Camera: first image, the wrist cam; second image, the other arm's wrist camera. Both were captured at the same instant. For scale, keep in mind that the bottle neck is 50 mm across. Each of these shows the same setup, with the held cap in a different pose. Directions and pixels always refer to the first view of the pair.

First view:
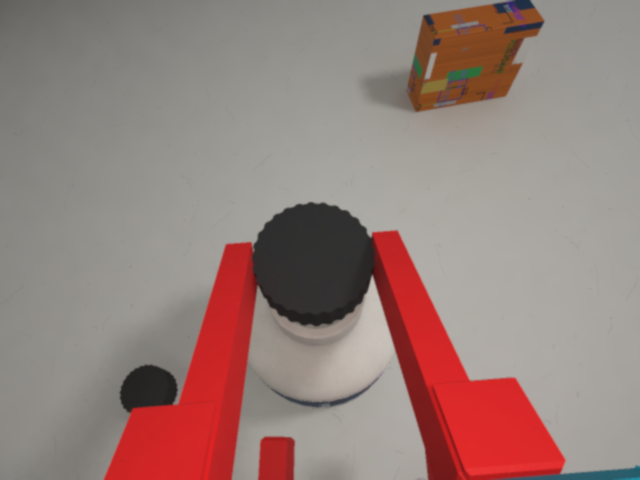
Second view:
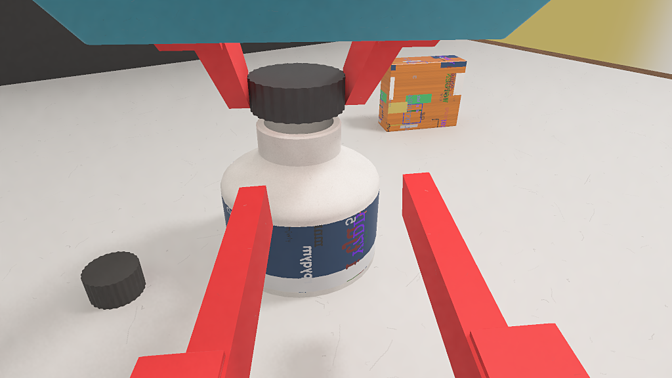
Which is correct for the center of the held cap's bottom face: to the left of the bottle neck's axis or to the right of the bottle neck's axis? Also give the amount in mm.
0.1 mm left
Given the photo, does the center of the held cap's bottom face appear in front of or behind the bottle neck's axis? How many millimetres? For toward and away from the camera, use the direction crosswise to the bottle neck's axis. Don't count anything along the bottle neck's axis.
7.1 mm behind
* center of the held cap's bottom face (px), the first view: (314, 270)
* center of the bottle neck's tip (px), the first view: (316, 288)
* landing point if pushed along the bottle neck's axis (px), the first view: (314, 275)
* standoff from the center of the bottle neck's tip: 6.0 mm

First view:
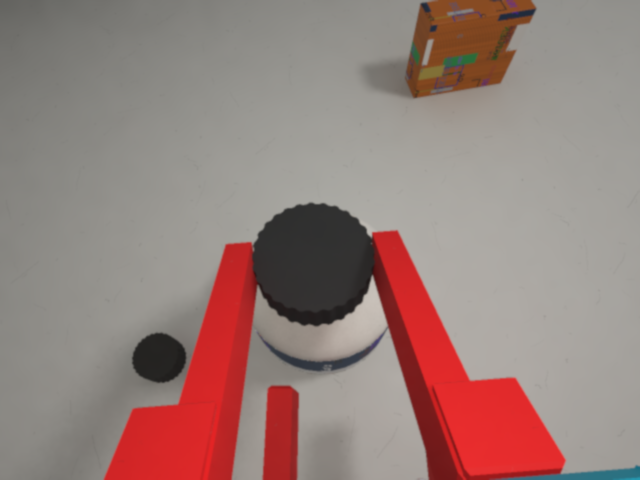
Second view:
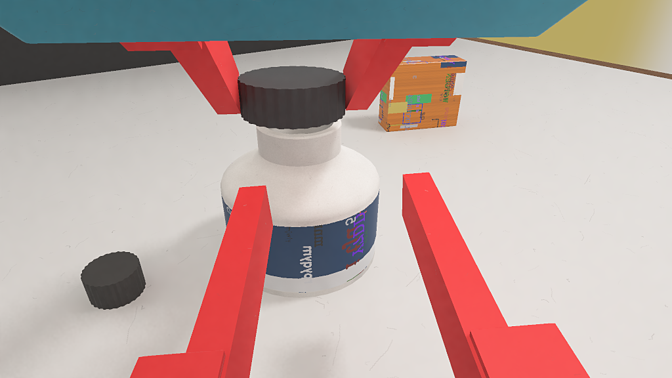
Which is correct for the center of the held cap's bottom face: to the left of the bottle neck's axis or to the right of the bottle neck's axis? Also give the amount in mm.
2.9 mm left
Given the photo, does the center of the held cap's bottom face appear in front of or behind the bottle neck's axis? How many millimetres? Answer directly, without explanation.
15.4 mm in front
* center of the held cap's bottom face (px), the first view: (314, 271)
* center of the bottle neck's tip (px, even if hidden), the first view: (318, 252)
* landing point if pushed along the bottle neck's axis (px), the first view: (315, 279)
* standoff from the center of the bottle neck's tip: 10.7 mm

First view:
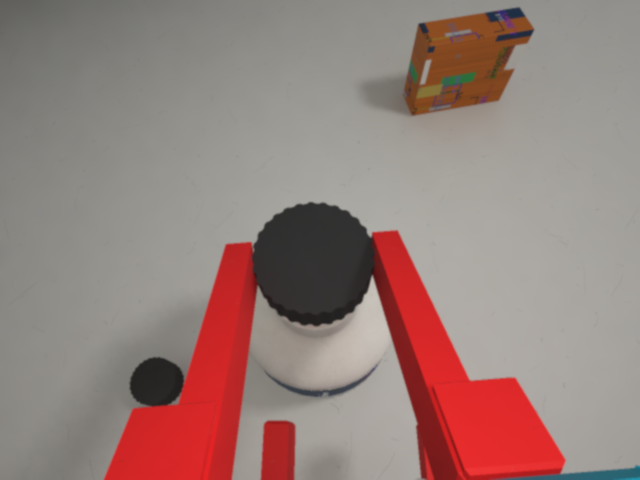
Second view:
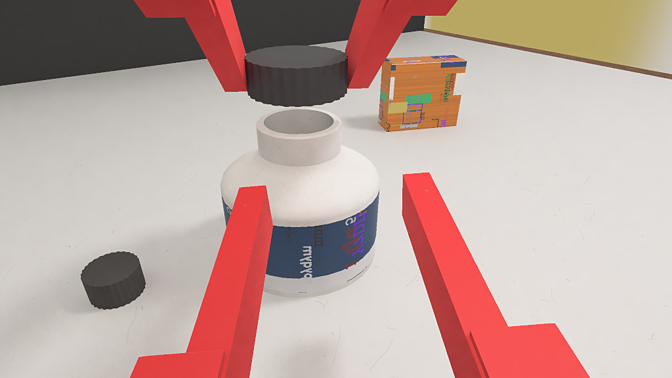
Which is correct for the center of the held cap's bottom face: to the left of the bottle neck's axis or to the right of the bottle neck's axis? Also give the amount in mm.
0.0 mm
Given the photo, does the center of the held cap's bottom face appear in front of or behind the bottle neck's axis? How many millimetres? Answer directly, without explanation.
0.0 mm
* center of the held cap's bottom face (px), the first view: (314, 270)
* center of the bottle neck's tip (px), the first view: (315, 283)
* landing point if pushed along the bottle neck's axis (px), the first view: (315, 283)
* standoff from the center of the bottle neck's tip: 18.0 mm

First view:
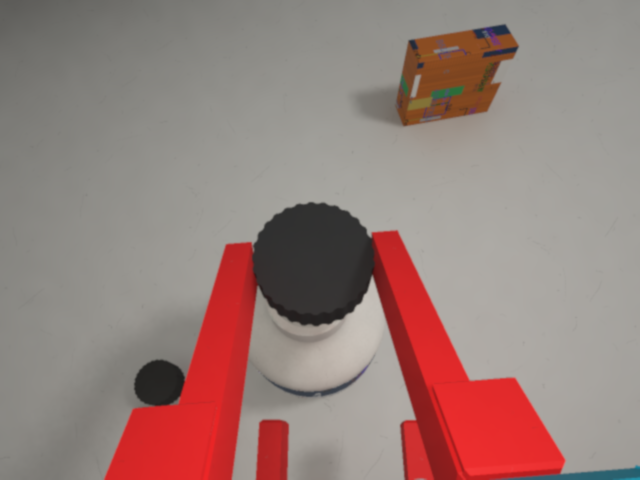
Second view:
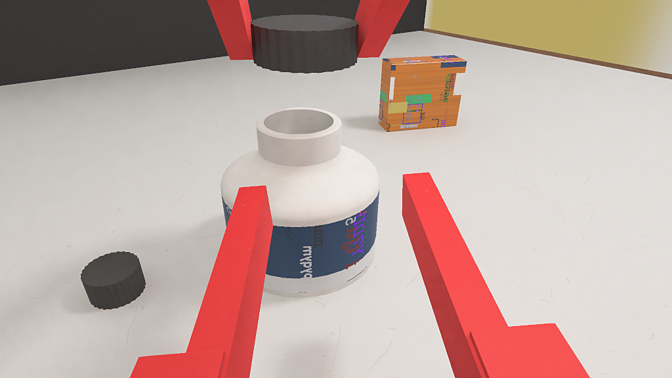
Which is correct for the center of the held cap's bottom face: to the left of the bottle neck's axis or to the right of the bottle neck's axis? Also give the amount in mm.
4.8 mm right
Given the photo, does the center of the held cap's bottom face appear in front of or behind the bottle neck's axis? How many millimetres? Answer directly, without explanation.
1.4 mm in front
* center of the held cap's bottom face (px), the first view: (314, 270)
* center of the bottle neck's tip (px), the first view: (307, 292)
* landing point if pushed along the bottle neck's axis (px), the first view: (316, 293)
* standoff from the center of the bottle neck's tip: 35.2 mm

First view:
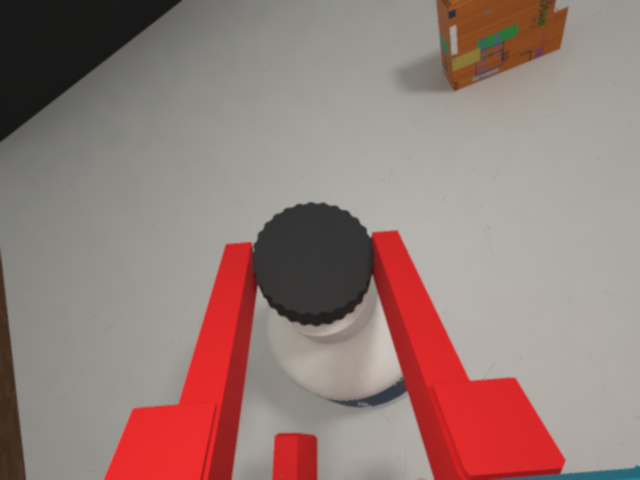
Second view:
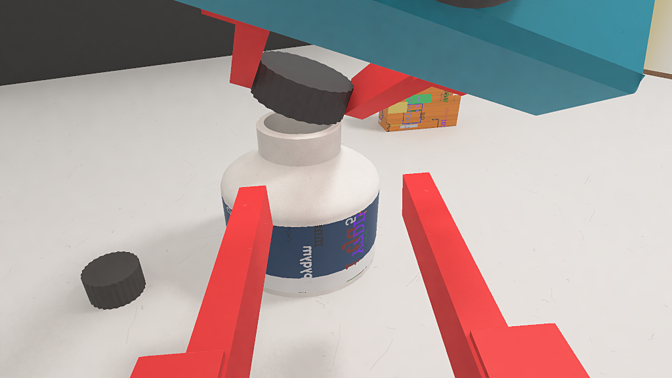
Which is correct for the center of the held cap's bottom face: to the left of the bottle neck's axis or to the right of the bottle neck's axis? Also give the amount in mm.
0.3 mm left
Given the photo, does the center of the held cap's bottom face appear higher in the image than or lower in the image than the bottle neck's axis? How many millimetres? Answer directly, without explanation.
5.0 mm higher
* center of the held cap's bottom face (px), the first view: (314, 270)
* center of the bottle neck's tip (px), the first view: (321, 287)
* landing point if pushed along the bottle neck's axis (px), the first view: (320, 278)
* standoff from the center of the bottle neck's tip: 9.7 mm
